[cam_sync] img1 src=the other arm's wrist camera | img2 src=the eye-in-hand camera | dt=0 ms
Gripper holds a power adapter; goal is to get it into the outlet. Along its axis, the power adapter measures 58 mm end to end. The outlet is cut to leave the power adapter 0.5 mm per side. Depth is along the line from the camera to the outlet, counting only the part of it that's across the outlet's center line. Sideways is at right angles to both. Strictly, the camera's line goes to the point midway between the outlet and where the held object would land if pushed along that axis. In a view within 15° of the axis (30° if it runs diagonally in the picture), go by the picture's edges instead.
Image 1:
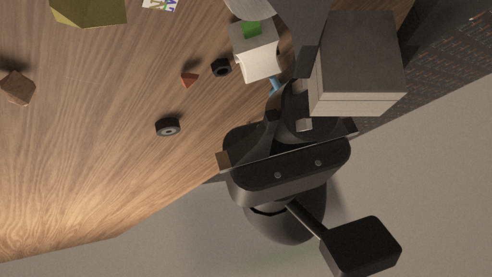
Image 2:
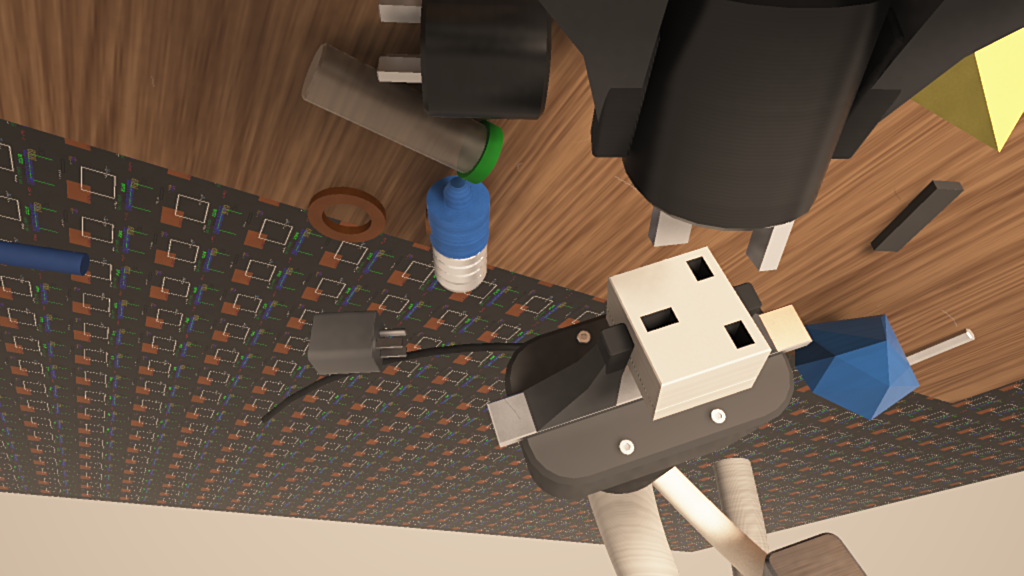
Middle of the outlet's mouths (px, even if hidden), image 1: [340, 79]
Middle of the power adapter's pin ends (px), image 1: [323, 102]
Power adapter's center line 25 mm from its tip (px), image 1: [306, 109]
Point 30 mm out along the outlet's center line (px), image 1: [323, 106]
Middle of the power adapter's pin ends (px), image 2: [698, 237]
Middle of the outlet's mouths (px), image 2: [685, 311]
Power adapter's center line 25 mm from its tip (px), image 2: [723, 137]
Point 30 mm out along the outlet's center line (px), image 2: [703, 242]
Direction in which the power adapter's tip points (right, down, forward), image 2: [0.00, 0.76, 0.65]
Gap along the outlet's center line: 29 mm
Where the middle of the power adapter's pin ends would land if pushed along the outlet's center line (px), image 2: [682, 304]
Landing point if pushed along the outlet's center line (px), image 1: [339, 75]

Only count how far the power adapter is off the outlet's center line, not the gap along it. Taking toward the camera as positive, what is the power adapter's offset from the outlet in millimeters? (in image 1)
-2 mm

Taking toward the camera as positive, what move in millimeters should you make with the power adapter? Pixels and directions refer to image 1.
2 mm

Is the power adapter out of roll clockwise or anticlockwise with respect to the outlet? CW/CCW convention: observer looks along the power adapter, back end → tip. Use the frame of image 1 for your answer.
Clockwise

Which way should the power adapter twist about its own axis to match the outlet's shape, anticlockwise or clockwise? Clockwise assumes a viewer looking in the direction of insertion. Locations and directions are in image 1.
Anticlockwise

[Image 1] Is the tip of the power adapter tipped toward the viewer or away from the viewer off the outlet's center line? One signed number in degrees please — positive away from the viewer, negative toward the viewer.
-5.9

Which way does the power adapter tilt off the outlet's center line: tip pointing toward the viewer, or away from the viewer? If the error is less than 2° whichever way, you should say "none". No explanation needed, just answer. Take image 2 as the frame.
Toward

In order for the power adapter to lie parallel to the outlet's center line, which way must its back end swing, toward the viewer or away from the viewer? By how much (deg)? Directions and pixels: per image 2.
Toward, 17.0°
